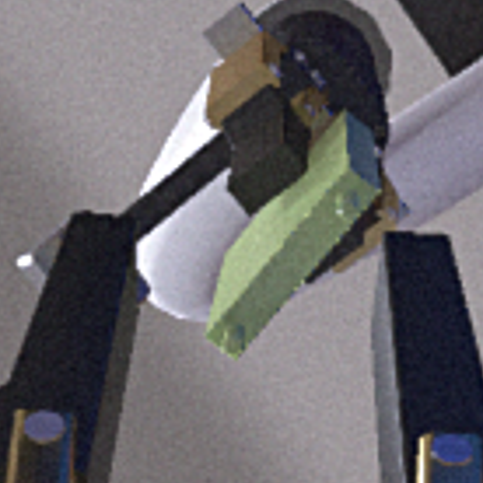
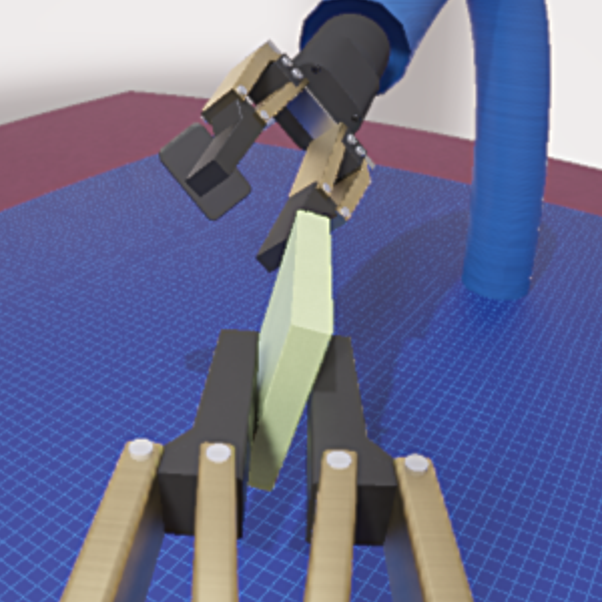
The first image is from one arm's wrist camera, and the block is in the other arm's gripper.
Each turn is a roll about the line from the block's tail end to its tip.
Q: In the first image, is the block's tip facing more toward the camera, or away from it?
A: Toward
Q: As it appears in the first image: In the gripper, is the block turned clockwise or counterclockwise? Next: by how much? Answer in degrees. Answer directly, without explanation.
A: Counterclockwise, 13 degrees
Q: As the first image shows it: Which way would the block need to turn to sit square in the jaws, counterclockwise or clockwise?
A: Clockwise
